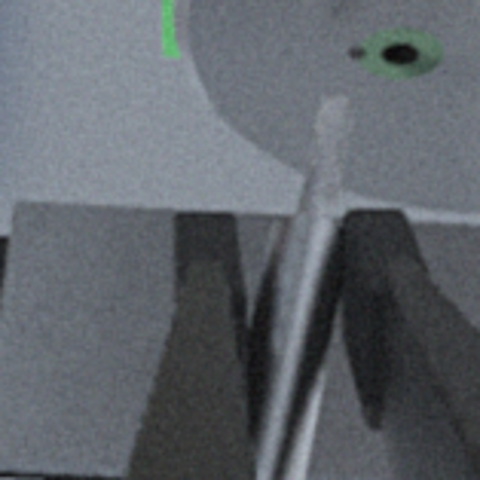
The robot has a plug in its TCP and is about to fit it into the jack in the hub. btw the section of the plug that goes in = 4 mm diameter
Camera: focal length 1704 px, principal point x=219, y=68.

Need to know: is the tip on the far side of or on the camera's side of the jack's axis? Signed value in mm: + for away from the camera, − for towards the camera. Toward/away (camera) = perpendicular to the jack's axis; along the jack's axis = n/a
0.0

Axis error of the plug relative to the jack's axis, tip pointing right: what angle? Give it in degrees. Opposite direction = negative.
9

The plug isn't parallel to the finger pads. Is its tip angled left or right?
Right
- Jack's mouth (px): x=400, y=54
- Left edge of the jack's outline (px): x=380, y=54
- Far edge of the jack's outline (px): x=400, y=65
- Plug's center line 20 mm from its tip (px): x=307, y=251
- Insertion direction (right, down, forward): [0.05, -0.81, 0.58]
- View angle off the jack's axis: 54°
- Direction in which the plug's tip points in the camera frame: [0.21, -0.79, 0.57]
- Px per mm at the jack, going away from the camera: 5.0
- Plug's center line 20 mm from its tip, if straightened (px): x=337, y=254
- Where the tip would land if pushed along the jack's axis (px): x=339, y=54
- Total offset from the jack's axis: 7.2 mm
